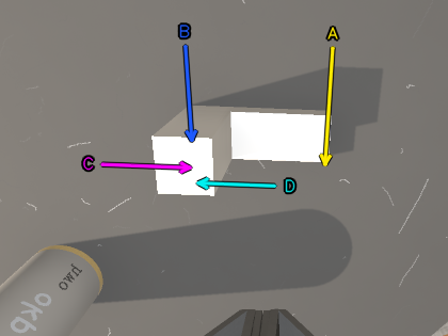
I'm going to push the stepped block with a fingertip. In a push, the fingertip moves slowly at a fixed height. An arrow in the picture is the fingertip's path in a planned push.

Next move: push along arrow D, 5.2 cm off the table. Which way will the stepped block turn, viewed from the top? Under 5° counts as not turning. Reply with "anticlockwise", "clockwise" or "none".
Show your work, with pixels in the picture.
The push goes from (274, 185) to (198, 183).
In the picture, it goes mostly left.
The center of mass is at (225, 142). Projected to the push's height, it's at (215, 158).
The push's line passes below the center of mass.
Pushing left, below the center of mass, turns it clockwise.
Answer: clockwise
